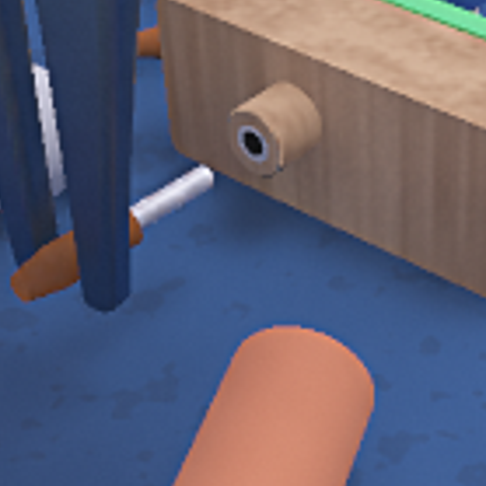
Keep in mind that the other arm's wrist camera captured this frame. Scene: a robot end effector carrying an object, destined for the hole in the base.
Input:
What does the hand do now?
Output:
Tilt the object's tail end 2° down in the image and 2° closer to the camera, pivoting on its tip. Move the object 0.3 cm farther from the camera. Then guide it straight in.
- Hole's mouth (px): (253, 143)
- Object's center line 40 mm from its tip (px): (20, 288)
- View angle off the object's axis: 57°
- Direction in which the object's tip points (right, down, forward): [0.68, -0.51, 0.53]
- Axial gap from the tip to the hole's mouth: 1.4 cm
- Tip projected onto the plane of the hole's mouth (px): (263, 138)
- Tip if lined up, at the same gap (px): (198, 180)
